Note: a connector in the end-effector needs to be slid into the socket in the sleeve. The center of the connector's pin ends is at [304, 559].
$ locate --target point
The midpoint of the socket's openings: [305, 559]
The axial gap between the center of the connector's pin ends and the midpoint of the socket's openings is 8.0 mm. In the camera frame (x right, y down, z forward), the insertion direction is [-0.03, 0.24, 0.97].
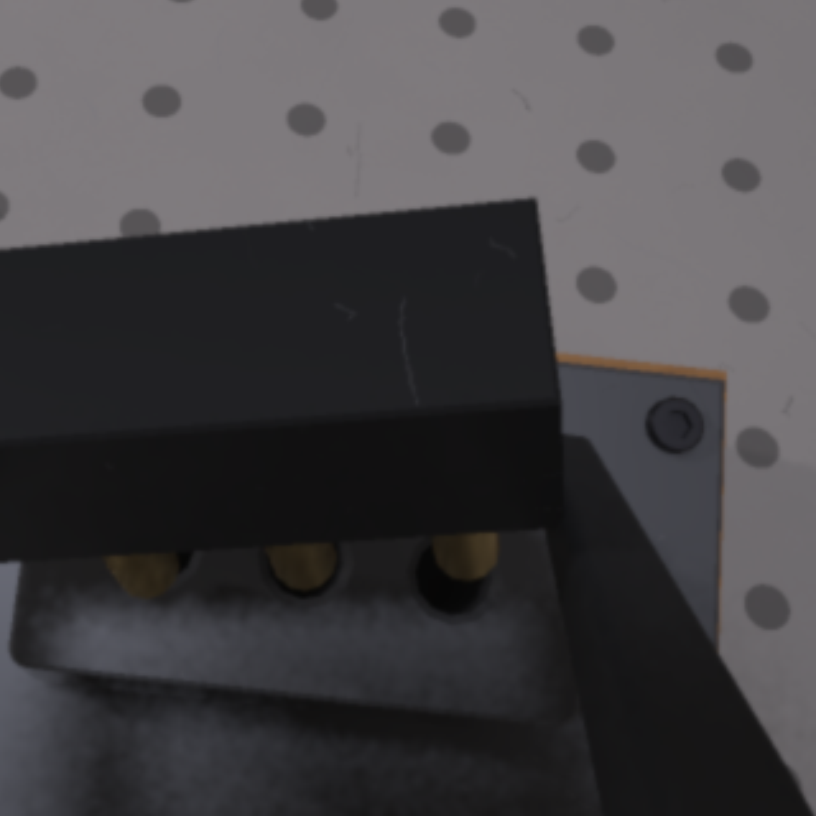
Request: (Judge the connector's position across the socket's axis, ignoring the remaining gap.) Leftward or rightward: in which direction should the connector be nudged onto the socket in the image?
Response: Rightward
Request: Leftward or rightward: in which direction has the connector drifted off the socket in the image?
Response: Leftward
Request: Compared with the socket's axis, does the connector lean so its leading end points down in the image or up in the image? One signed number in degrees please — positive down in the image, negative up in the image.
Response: 20
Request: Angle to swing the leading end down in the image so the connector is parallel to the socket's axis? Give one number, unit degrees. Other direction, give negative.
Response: -20
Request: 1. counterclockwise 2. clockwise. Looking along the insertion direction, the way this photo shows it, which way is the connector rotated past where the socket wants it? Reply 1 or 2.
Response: 1
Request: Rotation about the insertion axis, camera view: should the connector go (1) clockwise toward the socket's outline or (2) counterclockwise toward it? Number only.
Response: 1
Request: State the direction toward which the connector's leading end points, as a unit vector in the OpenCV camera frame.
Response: [0.18, 0.55, 0.82]
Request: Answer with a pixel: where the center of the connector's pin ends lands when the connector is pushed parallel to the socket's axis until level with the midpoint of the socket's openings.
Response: [298, 562]
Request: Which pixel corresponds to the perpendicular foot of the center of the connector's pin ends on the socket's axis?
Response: [313, 556]
